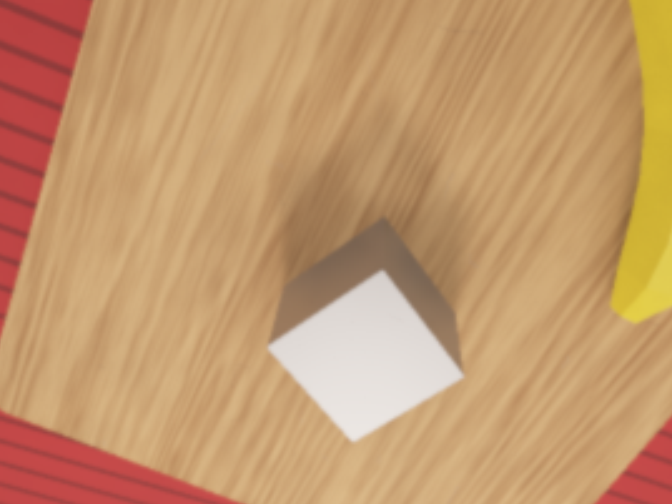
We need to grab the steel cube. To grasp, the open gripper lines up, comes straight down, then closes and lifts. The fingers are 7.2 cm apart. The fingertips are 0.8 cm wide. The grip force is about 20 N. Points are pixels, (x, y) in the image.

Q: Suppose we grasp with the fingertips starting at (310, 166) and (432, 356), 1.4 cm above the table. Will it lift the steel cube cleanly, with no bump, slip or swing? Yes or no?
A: Yes
